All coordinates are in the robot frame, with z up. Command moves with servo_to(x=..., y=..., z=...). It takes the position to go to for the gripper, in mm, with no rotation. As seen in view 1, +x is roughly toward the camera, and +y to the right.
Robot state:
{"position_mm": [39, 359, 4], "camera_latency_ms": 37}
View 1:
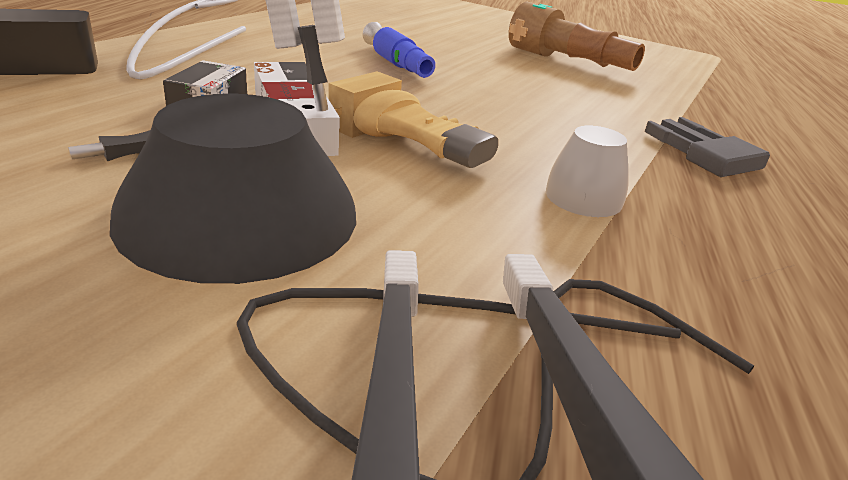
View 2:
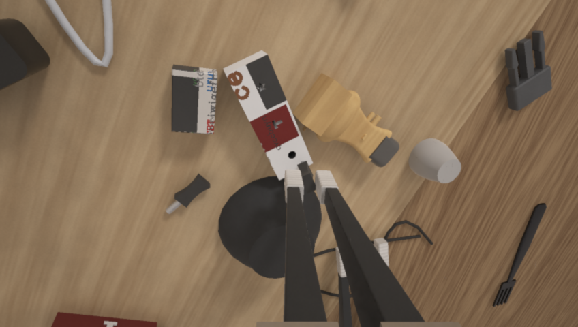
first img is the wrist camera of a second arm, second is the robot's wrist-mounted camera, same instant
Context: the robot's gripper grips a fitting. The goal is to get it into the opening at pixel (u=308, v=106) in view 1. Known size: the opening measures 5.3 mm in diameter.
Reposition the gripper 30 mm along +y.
servo_to(x=39, y=389, z=4)
